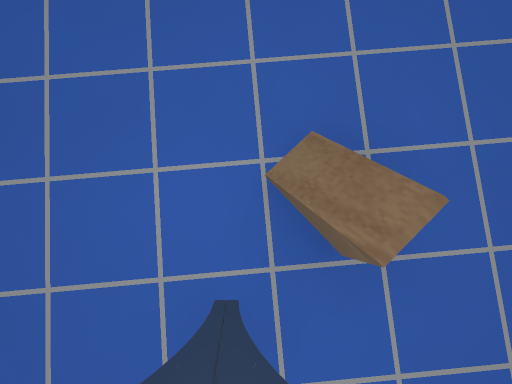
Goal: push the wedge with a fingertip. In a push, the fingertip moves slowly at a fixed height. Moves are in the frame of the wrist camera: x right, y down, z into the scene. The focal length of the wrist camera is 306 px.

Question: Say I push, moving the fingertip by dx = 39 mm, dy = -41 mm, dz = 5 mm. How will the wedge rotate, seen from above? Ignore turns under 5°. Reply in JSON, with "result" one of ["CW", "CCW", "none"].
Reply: {"result": "CW"}
